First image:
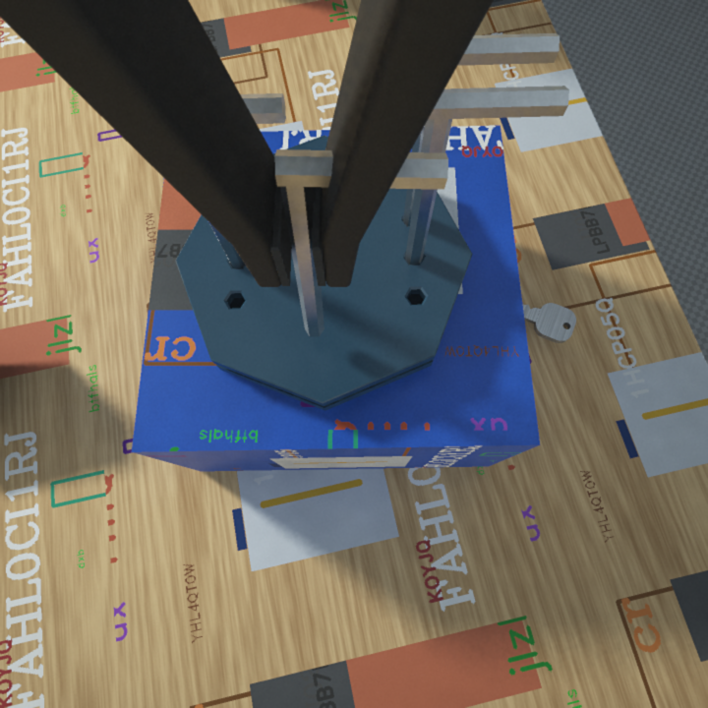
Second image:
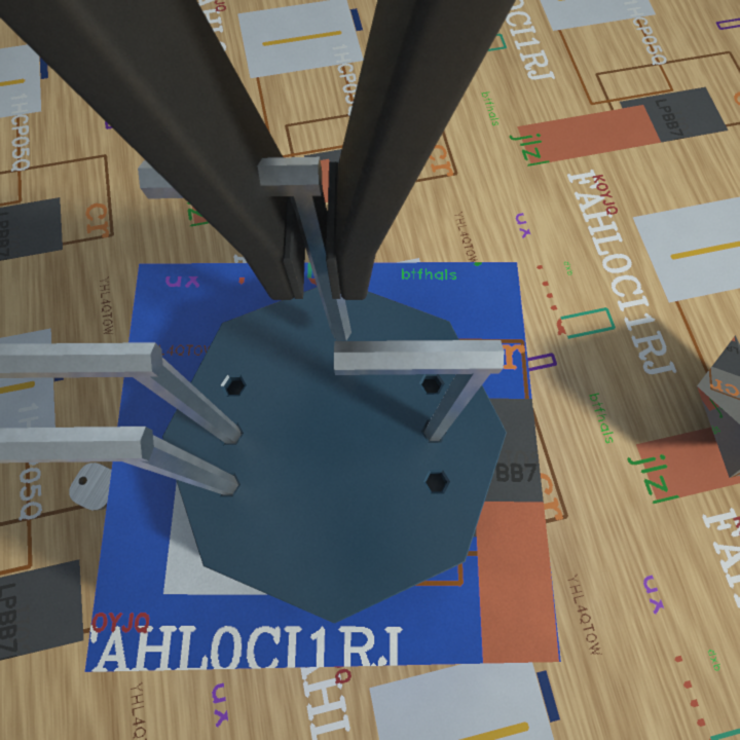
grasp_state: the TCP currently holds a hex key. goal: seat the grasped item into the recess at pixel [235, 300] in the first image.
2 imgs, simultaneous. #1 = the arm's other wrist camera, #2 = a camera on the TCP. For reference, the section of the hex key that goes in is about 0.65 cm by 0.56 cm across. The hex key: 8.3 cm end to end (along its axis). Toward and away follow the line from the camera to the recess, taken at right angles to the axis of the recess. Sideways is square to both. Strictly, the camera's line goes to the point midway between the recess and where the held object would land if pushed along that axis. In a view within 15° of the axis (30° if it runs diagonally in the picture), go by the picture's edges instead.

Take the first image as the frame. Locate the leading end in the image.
[314, 329]
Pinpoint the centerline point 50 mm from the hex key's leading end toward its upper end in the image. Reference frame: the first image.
[305, 252]
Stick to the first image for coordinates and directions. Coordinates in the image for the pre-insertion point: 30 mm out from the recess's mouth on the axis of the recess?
[211, 259]
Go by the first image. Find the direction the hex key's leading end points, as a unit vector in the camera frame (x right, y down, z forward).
[-0.03, 0.33, 0.94]
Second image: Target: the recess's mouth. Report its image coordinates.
[431, 383]
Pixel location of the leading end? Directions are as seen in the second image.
[341, 333]
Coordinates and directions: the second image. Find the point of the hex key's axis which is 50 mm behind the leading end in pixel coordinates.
[322, 258]
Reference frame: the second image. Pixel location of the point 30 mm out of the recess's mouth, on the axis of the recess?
[445, 353]
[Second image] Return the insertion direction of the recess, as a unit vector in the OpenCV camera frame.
[-0.02, 0.31, 0.95]
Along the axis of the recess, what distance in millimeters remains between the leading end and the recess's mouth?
8.0 mm
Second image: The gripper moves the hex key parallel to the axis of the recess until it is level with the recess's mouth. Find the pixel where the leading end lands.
[342, 341]
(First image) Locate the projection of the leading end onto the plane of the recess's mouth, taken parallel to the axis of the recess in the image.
[316, 337]
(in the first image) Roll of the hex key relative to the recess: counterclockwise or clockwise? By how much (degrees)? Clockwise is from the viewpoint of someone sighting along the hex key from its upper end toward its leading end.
Clockwise, 0.9°
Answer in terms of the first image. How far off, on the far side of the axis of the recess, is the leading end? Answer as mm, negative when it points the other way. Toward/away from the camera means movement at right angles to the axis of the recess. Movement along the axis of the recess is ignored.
-25.6
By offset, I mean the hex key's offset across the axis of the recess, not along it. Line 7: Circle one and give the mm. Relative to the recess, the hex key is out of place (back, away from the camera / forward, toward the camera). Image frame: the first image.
Forward, toward the camera, 25.6 mm
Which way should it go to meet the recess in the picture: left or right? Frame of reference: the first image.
Left
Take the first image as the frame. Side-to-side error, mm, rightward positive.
20.5 mm
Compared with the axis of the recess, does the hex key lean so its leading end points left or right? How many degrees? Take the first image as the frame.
Left, 3.2°
